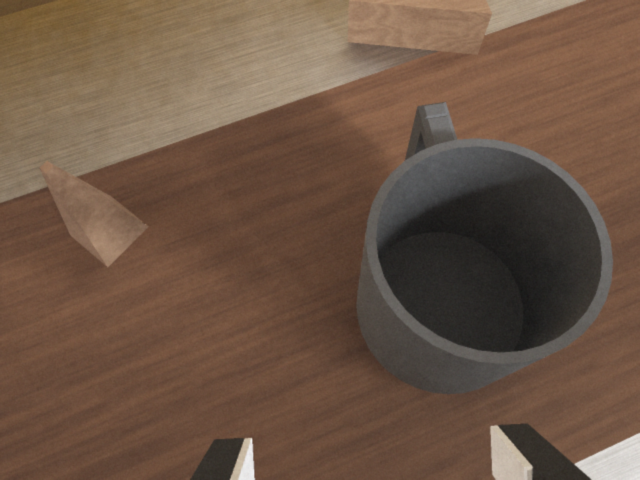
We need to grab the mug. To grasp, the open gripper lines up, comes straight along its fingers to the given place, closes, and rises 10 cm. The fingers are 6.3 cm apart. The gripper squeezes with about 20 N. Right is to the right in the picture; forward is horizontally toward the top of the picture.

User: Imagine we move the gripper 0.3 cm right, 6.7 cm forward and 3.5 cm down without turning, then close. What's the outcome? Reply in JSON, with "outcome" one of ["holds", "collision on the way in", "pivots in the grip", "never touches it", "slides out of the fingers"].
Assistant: {"outcome": "holds"}

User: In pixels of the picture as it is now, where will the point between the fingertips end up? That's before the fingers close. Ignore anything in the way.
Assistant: (367, 262)

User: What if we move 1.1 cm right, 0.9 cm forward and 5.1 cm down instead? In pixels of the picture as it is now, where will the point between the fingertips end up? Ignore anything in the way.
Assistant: (391, 429)

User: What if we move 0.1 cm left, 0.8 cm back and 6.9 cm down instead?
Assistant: (359, 479)

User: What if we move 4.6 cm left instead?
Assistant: (198, 455)
